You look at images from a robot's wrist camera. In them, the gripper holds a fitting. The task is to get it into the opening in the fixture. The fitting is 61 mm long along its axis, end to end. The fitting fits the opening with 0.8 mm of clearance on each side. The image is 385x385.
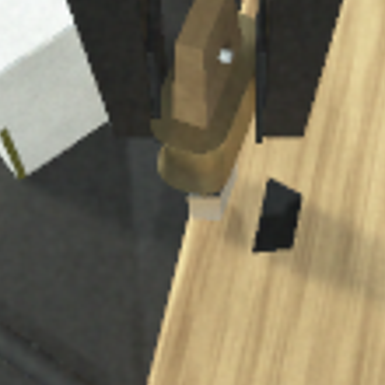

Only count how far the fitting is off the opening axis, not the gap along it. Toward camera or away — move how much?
3.7 mm toward the camera.

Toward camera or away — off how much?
3.7 mm away from the camera.

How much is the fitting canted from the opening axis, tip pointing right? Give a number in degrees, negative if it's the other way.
0

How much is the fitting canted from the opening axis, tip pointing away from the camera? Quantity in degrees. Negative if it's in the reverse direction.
0

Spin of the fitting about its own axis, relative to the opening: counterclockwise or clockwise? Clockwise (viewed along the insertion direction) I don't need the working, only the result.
Clockwise

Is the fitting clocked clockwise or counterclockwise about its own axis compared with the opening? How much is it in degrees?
Clockwise, 7°
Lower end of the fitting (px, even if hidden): [216, 193]
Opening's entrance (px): [279, 218]
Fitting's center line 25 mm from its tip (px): [212, 132]
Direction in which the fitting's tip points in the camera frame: [0.02, 0.46, 0.89]
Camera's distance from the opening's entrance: 21.1 cm
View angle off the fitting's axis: 23°
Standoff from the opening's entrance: 2.7 mm
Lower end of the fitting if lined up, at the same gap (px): [279, 212]
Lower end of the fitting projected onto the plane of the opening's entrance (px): [216, 199]
